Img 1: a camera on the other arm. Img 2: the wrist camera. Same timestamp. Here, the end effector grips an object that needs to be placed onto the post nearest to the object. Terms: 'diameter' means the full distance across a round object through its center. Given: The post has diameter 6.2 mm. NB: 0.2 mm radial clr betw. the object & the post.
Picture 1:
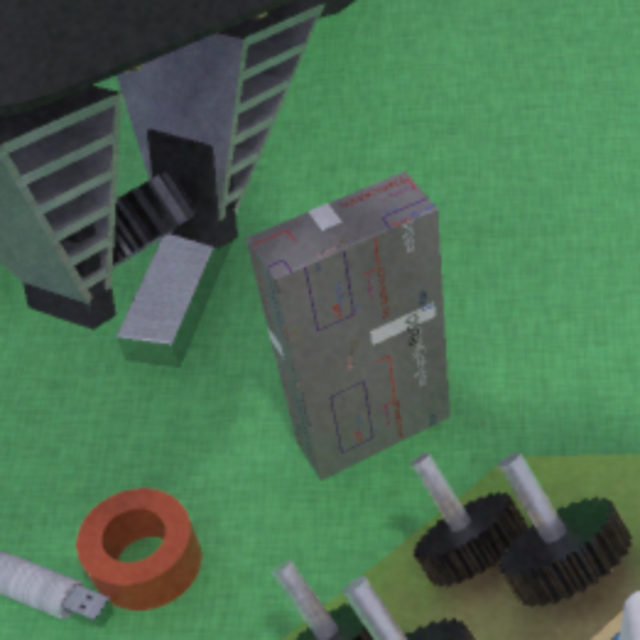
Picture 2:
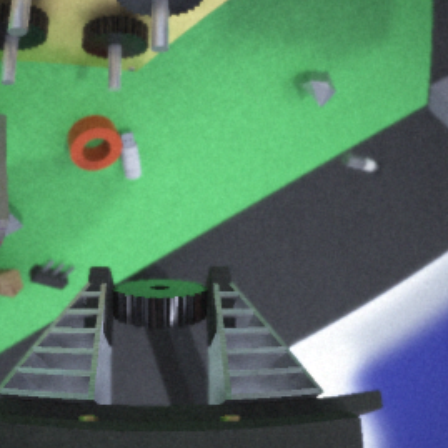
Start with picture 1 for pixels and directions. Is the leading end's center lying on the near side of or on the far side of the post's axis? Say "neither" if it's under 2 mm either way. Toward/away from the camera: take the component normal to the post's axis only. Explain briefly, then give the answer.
Picture 1: leading end at [131, 256], post at [353, 584]
Picture 2: leading end at [159, 287], post at [159, 49]
Let g be the gap along the axis, d the offset away from picture 1's camera, and s the offset to the right in picture 1
s ≈ 0.1 mm
In picture 1 it looks 78.2 mm out along the axis: 0.95 g + 0.31 d = 78.2
In picture 2 it looks 0.0 mm across the axis (right is positive): -0.65 d - 0.76 s = 0.0
Solving: g = 82.4 mm, d = -0.1 mm
Answer: neither
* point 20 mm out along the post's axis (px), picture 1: [303, 511]
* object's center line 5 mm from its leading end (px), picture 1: [115, 233]
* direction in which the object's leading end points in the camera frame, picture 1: [0.50, 0.81, 0.31]
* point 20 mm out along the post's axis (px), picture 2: [159, 102]
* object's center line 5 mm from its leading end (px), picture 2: [159, 302]
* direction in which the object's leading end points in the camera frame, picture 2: [0.00, -0.99, -0.15]
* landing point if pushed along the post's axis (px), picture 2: [159, 48]
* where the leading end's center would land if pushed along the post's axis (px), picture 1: [354, 584]
